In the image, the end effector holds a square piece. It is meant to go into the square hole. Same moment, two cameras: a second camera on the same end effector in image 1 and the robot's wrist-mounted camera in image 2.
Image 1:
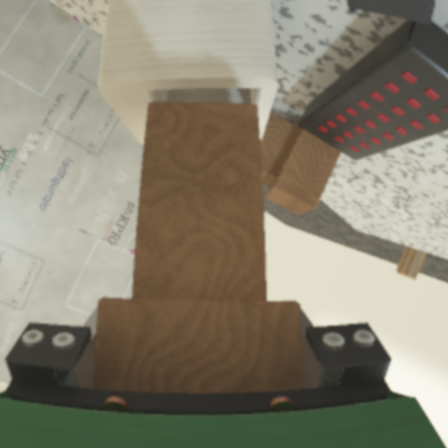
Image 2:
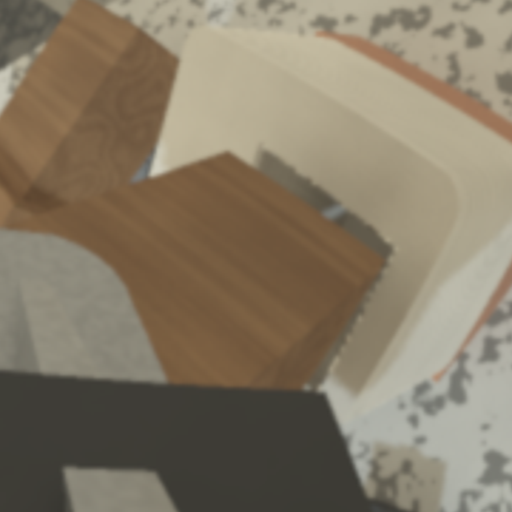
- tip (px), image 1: [202, 129]
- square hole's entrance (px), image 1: [206, 108]
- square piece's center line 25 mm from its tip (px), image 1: [201, 188]
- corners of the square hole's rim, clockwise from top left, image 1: [149, 91], [258, 88], [251, 123], [166, 125]
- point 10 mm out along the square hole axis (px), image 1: [206, 132]
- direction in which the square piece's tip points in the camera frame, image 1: [0.02, -0.93, 0.36]
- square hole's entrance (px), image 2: [290, 271]
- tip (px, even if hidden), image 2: [268, 277]
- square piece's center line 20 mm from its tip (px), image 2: [215, 311]
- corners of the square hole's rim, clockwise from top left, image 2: [261, 148], [391, 248], [312, 394], [210, 287]
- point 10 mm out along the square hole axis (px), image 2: [258, 278]
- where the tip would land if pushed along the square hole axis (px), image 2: [297, 269]
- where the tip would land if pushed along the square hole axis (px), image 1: [202, 107]

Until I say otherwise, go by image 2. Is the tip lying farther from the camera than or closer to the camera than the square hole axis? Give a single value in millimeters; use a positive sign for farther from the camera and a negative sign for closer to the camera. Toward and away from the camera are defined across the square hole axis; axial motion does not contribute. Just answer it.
-2.3

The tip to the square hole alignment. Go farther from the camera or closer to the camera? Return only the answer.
farther

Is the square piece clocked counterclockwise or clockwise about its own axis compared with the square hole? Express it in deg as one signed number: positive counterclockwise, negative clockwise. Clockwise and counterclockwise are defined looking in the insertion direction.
-4

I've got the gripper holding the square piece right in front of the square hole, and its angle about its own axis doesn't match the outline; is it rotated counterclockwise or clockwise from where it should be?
It's rotated 4° clockwise from where it should be.

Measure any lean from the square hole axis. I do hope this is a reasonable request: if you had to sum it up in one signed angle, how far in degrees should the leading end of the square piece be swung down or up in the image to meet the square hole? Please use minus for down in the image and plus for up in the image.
-11°

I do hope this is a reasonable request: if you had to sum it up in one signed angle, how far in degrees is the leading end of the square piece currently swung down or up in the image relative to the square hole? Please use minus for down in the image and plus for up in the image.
+11°

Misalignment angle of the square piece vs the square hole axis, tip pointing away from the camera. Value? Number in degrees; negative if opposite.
11

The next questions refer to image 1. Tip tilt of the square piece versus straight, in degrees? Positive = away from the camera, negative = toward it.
+15°

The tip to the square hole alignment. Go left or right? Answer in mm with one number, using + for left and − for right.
-1.6
